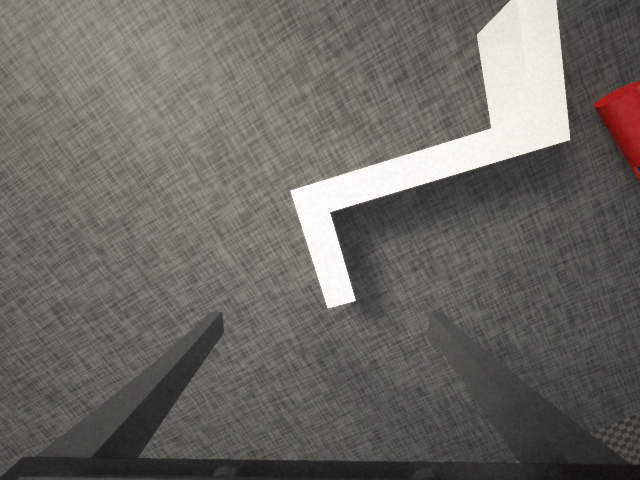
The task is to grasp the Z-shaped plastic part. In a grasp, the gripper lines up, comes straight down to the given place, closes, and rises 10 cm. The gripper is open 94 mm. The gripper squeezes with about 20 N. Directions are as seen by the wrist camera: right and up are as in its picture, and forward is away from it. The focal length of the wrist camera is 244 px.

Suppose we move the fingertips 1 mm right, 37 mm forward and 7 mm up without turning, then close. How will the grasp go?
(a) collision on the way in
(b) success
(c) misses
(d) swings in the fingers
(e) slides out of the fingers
b

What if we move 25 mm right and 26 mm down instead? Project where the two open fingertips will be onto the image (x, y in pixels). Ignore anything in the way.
(276, 377) and (483, 379)
